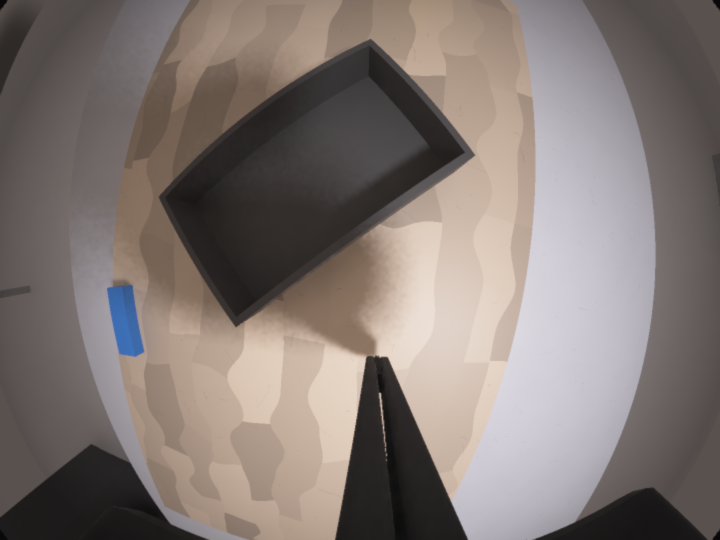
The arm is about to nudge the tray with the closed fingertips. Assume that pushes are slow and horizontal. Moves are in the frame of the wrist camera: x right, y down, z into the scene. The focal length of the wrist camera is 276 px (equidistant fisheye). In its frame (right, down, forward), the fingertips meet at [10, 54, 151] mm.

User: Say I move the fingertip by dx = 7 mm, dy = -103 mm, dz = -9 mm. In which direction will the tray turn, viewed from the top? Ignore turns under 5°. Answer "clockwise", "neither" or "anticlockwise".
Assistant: anticlockwise

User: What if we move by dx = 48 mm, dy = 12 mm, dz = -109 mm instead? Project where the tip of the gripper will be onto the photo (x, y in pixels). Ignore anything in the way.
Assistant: [562, 503]

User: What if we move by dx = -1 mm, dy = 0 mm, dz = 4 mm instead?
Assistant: [374, 361]
